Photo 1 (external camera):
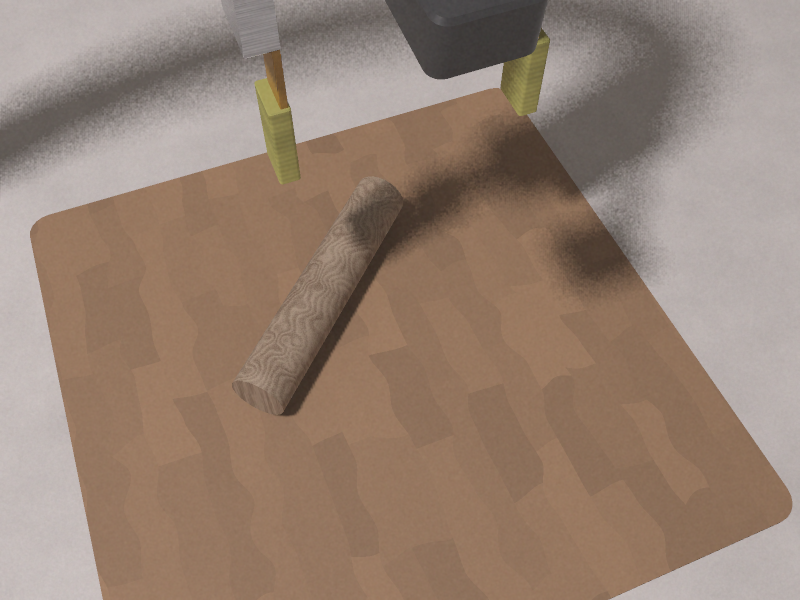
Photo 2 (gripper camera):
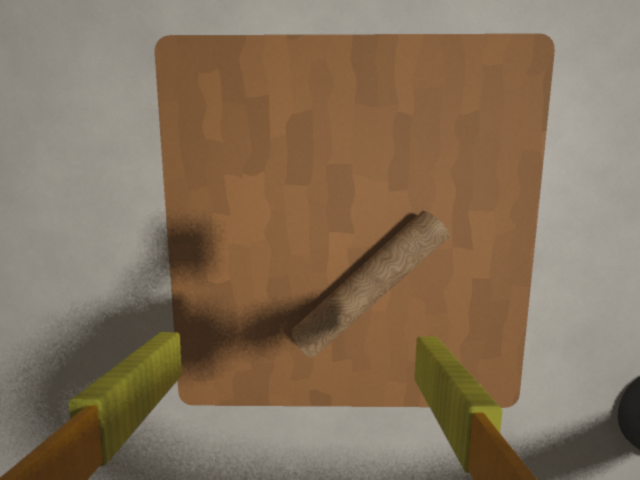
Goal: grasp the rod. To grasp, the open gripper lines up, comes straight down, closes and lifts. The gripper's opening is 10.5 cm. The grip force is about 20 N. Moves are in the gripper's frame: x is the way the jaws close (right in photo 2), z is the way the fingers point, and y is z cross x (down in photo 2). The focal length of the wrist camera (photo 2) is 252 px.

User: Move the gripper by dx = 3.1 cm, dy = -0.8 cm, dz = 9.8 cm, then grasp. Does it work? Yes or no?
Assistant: Yes

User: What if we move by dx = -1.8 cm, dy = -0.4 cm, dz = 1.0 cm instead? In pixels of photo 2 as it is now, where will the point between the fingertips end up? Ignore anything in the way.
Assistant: (261, 336)

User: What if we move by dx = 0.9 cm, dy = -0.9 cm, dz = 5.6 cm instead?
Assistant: (319, 296)

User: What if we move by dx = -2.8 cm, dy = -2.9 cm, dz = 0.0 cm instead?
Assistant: (233, 293)

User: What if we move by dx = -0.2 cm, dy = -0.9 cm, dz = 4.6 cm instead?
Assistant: (300, 301)

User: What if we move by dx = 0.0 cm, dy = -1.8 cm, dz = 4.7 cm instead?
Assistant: (305, 286)

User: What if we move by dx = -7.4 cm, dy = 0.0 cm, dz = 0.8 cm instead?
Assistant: (145, 344)

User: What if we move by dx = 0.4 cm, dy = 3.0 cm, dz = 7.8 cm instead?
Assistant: (312, 334)
